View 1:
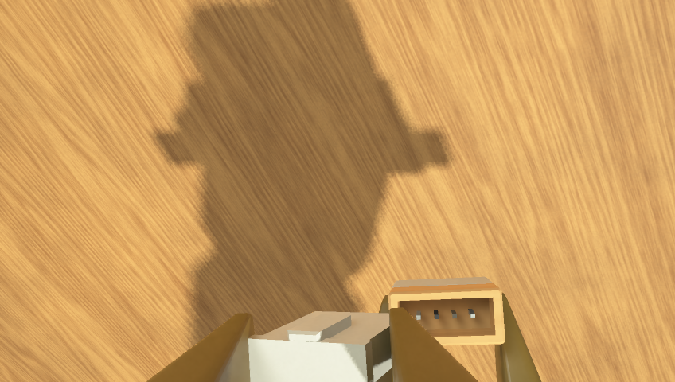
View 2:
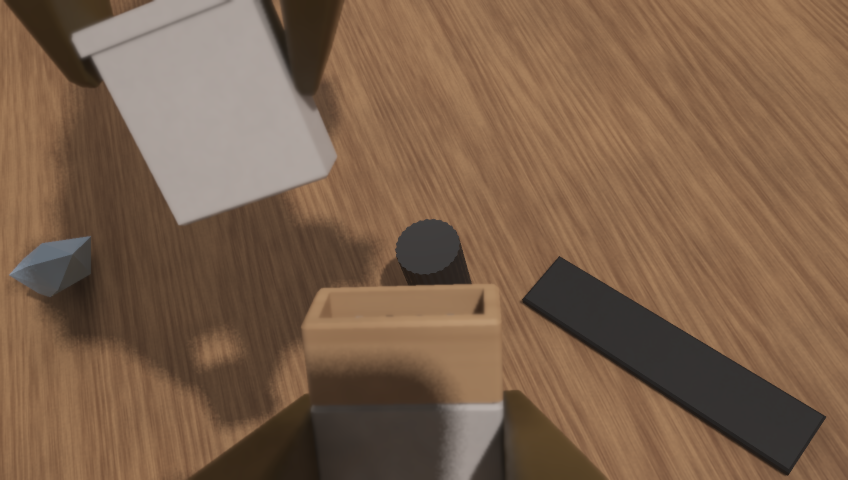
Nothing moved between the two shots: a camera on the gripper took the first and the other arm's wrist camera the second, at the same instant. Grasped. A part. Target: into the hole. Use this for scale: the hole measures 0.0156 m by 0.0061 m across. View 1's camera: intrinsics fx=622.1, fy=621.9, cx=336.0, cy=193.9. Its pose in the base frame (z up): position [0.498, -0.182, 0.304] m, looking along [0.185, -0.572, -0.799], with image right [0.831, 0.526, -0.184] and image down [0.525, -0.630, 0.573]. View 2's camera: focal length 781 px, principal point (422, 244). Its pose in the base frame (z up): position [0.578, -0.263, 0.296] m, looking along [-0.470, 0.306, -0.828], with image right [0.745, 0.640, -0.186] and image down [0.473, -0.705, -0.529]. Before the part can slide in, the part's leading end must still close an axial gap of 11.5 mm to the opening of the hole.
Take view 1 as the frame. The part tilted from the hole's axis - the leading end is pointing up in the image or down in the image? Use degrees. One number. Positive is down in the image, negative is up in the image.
-5

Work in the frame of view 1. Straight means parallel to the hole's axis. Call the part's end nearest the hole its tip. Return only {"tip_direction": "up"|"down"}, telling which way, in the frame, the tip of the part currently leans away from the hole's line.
{"tip_direction": "up"}

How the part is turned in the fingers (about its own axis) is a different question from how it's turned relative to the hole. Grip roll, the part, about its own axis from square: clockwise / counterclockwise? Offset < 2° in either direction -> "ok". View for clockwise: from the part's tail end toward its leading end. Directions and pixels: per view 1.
ok

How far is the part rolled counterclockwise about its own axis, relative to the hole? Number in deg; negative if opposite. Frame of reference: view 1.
-1

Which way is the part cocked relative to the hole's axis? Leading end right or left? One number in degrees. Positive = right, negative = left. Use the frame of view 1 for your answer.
16

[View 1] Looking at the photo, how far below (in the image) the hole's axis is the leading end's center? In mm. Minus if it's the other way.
0.4
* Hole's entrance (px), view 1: (445, 317)
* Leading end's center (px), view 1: (362, 330)
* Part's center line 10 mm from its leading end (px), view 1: (334, 347)
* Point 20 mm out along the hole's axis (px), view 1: (451, 339)
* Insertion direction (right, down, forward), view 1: [0.14, 0.05, 0.99]
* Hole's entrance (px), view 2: (403, 302)
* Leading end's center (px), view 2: (260, 193)
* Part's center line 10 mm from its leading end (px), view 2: (213, 93)
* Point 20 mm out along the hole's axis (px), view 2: (389, 96)
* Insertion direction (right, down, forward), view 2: [0.05, 0.94, 0.34]
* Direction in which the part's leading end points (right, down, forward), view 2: [0.34, 0.87, 0.36]
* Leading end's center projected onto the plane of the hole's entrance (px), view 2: (275, 304)
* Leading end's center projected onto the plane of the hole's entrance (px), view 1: (368, 319)
